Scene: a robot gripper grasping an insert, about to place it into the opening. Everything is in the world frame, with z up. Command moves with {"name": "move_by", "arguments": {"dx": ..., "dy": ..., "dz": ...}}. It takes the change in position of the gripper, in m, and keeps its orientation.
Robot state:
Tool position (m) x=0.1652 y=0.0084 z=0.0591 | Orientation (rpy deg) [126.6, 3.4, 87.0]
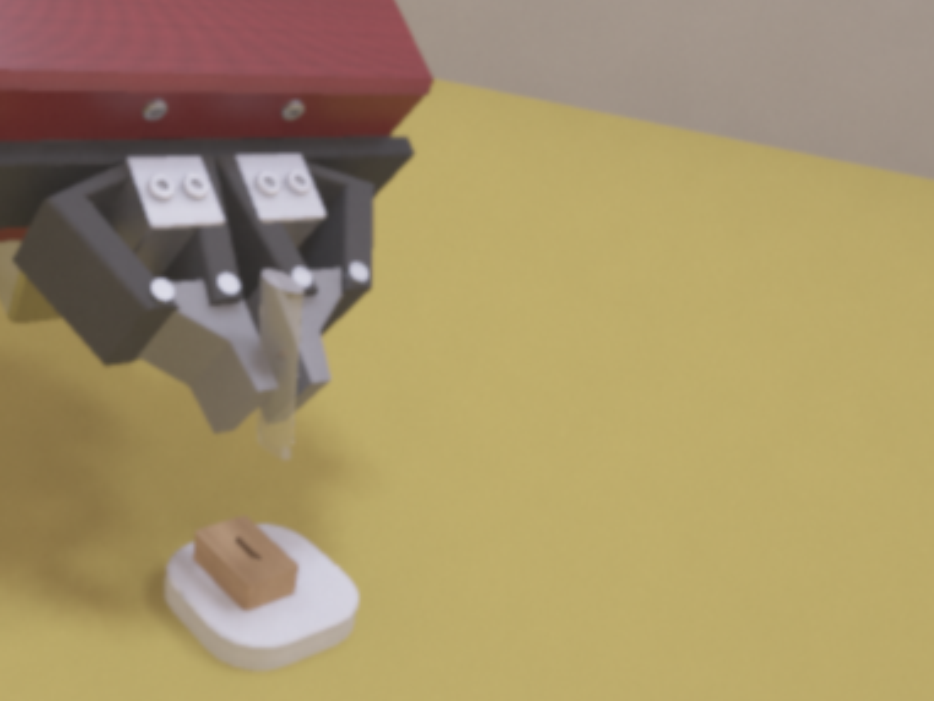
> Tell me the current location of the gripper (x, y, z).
x=0.1652 y=0.0084 z=0.0591
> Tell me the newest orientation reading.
[126.6, 3.4, 87.0]
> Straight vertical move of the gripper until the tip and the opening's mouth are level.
{"name": "move_by", "arguments": {"dx": 0.0000, "dy": 0.0000, "dz": -0.0288}}
